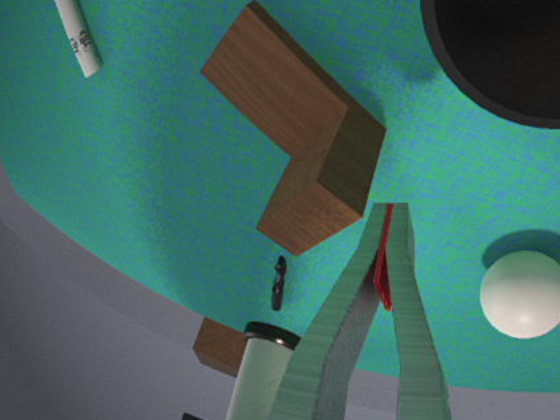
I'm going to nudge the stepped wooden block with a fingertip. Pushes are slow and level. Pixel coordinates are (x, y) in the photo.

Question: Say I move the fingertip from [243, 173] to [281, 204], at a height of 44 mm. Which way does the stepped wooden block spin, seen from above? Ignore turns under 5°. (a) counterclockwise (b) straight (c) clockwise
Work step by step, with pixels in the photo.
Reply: In the photo, it goes mostly right.
The center of mass is at [306, 148]. Projected to the push's height, it's at [294, 172].
The push's line passes below the center of mass.
Pushing right, below the center of mass, turns it counterclockwise.
Answer: a
